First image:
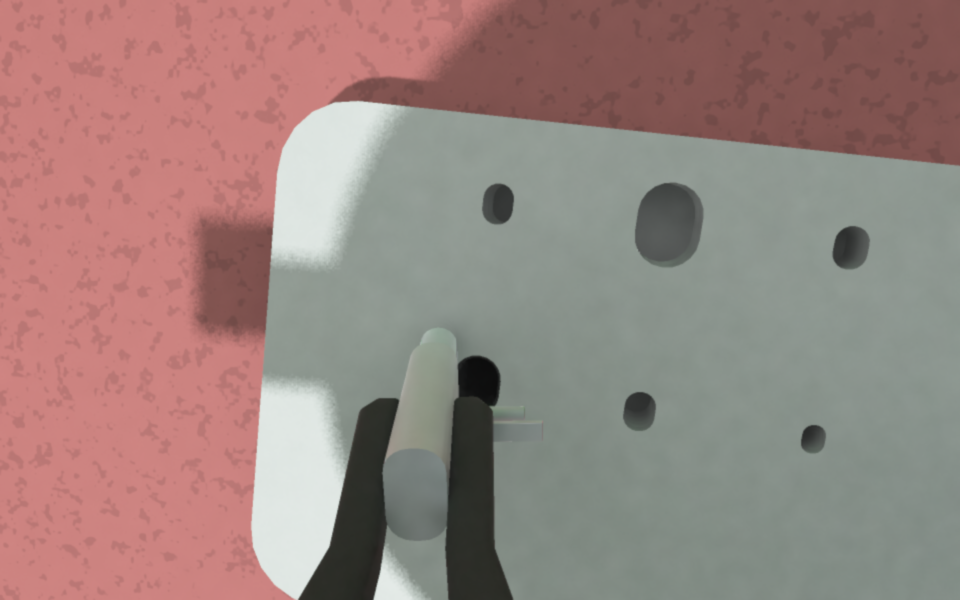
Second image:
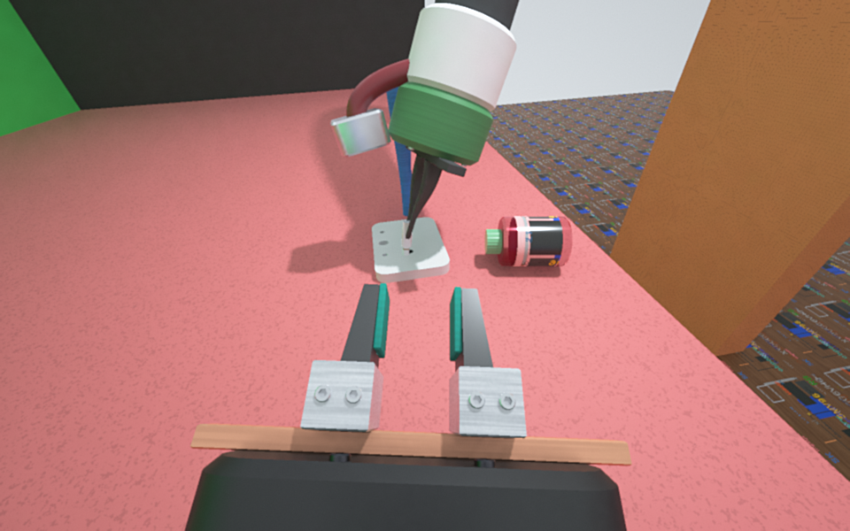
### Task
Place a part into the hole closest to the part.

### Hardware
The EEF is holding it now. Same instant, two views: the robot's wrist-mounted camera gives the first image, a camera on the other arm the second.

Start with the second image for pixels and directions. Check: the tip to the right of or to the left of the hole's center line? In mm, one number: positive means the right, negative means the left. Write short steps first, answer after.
Tip at (405,254), hole at (409,251)
Gap along the axis ≈ 0.8 mm
Pushed straight in, it lands at (405,255)
Its miss has a component of 3.9 px to the left
Scale that way ≈ 1.12 px/mm
Offset = 3.9 / 1.12 = 3.5 mm
Answer: -3.5
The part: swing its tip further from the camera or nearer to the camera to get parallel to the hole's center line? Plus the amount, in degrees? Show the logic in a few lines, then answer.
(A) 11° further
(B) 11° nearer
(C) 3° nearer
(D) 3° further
Tip at (405,254)
30 mm back along its center line: (408,222)
If it were straight, that would be at (402,225)
The difference has a component of 3.4 px further from the camera
At about 0.61 px/mm, that's 3.4 / 0.61 = 5.6 mm
Its tail end leans asin(5.6 / 30) = 11° that way, so its tip points nearer to the camera
Answer: A
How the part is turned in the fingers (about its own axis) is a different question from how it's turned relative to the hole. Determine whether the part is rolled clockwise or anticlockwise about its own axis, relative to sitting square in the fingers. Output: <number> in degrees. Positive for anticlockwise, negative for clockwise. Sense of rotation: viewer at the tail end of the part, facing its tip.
0
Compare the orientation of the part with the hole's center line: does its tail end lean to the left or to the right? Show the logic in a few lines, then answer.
Tip at (405,254)
30 mm back along its center line: (408,222)
If it were straight, that would be at (402,225)
The difference has a component of 5.9 px to the right
At about 1.2 px/mm, that's 5.9 / 1.2 = 4.9 mm
Its tail end leans asin(4.9 / 30) = 9° that way, so its tip points to the left
Answer: Right
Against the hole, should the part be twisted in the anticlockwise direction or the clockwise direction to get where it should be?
clockwise
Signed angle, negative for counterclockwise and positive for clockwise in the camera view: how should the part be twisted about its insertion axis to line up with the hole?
7°
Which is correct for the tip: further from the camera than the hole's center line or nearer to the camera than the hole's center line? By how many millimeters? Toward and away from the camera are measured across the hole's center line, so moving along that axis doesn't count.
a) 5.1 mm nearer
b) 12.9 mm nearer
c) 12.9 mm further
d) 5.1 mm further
a
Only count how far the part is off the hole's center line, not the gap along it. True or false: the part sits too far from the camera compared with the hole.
False
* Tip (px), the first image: (439,350)
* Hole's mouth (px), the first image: (476,385)
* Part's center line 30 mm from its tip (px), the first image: (416,492)
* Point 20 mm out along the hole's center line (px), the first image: (439,437)
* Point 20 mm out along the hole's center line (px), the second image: (407,232)
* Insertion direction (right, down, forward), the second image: [0.04, 0.78, 0.62]
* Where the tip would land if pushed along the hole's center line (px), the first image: (440,348)
